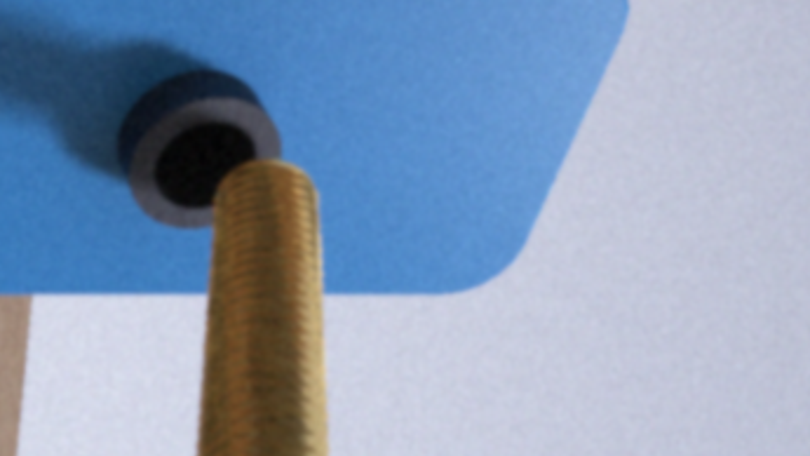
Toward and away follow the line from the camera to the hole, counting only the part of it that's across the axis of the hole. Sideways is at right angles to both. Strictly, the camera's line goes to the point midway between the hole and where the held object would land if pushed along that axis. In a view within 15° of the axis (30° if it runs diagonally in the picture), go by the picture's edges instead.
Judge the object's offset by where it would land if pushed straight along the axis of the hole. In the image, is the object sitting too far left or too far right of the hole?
Right

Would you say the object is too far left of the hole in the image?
No

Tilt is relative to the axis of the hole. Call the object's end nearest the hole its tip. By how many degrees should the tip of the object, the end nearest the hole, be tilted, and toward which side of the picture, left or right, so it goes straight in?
14.3° to the left

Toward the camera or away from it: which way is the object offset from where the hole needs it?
Away
